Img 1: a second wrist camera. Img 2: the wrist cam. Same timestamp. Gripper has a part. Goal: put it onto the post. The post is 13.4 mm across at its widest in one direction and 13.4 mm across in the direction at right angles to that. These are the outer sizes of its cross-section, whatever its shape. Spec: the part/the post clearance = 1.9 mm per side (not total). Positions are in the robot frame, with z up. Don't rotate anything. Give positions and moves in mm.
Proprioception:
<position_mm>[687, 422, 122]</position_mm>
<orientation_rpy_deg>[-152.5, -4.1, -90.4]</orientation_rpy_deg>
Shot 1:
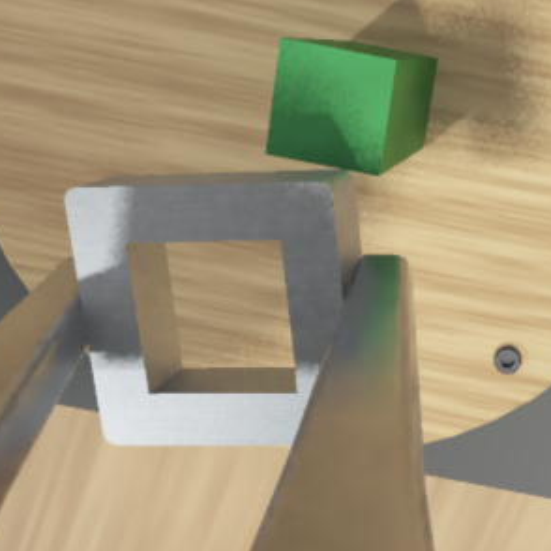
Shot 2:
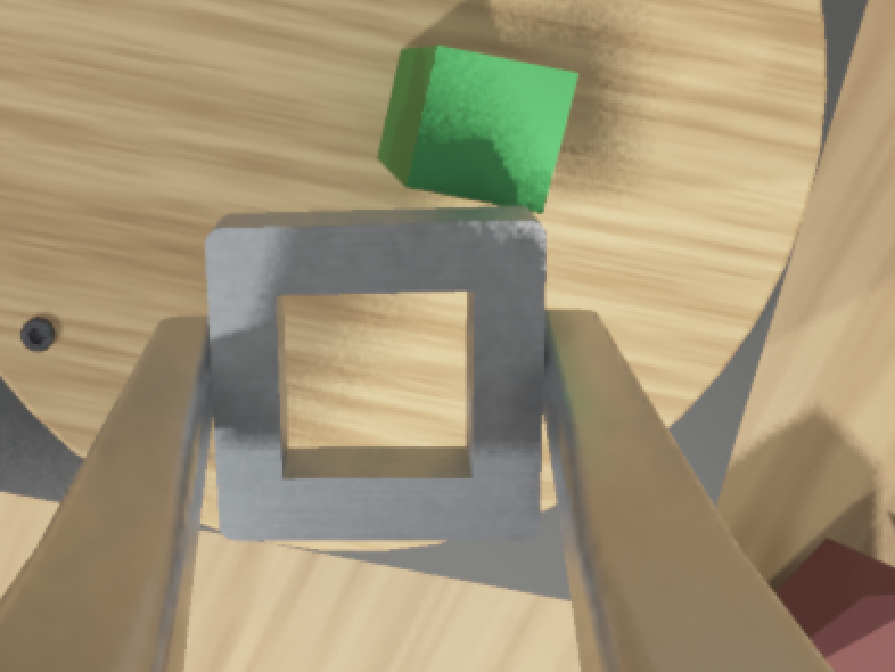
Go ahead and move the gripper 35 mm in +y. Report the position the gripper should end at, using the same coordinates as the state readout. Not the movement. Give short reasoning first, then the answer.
Now at [687, 422, 122]
Move by [0, 35, 0]
x: 687 + 0 = 687
y: 422 + 35 = 457
z: 122 + 0 = 122
Answer: [687, 457, 122]
